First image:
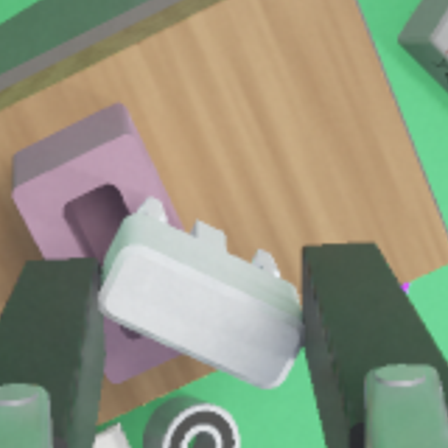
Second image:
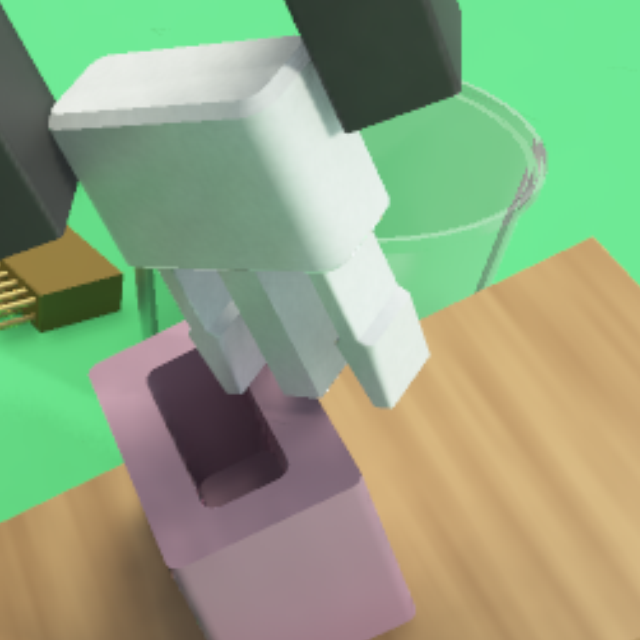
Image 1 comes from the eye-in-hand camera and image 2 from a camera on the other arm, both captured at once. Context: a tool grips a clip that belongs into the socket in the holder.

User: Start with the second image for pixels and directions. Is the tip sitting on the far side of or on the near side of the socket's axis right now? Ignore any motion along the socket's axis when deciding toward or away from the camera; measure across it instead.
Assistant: Near side

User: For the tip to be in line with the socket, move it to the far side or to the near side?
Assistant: Far side

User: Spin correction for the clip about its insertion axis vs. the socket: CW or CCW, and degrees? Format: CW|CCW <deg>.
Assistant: CW 39

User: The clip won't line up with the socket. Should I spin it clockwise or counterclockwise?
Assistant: Spin it 39° clockwise.

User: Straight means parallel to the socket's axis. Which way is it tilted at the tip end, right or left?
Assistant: right

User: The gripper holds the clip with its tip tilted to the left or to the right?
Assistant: The tip is tilted to the right.

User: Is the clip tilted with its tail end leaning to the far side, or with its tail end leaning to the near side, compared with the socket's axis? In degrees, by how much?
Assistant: 5° to the far side

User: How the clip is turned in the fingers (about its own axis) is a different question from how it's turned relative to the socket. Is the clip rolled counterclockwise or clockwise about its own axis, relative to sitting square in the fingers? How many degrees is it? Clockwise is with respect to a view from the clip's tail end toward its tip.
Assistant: 29° clockwise
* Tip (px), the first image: (199, 247)
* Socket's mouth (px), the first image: (121, 263)
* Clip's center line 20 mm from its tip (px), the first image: (201, 288)
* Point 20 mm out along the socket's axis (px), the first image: (131, 312)
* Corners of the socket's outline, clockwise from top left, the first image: (58, 206), (114, 179), (182, 318), (128, 343)
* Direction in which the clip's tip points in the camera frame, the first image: [0.04, -0.40, 0.92]
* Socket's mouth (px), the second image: (213, 420)
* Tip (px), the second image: (324, 373)
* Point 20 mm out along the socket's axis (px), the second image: (140, 263)
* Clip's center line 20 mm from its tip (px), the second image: (238, 207)
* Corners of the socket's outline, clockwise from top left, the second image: (142, 374), (220, 335), (294, 471), (206, 513)
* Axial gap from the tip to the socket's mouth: 1.3 mm
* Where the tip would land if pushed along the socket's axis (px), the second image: (328, 383)
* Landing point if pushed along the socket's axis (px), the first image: (198, 245)
